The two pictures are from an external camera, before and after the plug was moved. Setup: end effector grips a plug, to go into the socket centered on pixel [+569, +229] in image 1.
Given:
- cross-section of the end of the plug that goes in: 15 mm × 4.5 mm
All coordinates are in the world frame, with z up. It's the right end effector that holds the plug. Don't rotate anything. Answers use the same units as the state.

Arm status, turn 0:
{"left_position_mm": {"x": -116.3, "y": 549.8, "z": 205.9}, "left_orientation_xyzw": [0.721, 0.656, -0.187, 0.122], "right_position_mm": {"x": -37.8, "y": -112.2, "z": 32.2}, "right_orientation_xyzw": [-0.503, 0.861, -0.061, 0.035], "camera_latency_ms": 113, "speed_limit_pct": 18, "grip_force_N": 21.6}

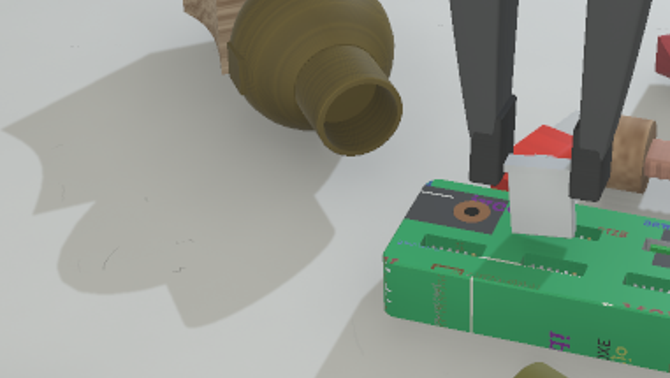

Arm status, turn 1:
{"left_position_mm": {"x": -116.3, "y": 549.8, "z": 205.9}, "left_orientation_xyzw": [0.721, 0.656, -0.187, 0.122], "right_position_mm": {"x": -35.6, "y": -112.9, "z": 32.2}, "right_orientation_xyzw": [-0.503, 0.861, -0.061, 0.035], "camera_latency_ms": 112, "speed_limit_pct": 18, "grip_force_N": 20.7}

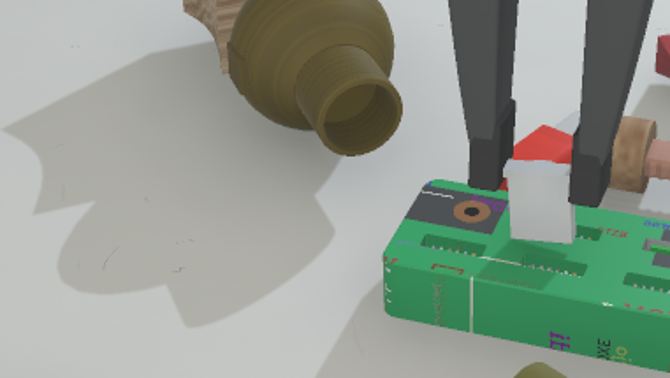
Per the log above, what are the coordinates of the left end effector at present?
{"x": -116.3, "y": 549.8, "z": 205.9}

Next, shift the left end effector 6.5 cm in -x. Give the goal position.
{"x": -181.3, "y": 549.8, "z": 205.9}

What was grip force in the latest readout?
20.7 N
